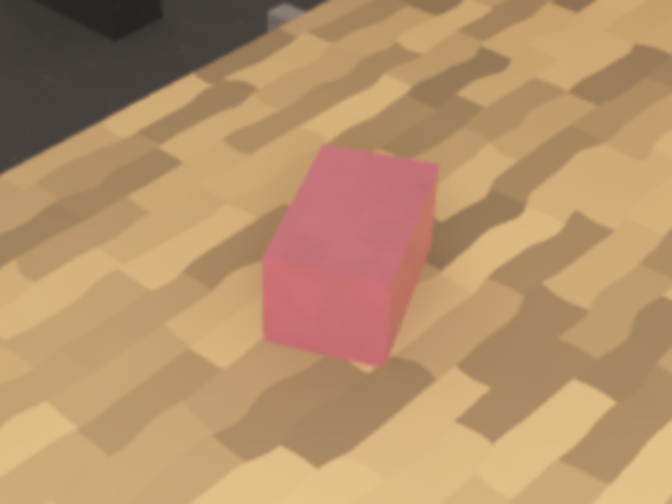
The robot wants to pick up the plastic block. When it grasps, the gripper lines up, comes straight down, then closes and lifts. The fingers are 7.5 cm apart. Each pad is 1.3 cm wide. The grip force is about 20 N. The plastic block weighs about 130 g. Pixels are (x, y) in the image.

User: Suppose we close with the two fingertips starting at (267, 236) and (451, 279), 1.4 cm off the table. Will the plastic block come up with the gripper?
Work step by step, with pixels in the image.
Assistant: Way in: clear.
The fingers overlap it by 2.7 cm from their tips.
Width at the pads: 4.7 cm
Once gripped, the pads press on it head-on.
Weight: about 130 g
Center of mass: (352, 251), 0.5 cm horizontally from the middle of where it's gripped
The pads can hold that.
Answer: Yes.
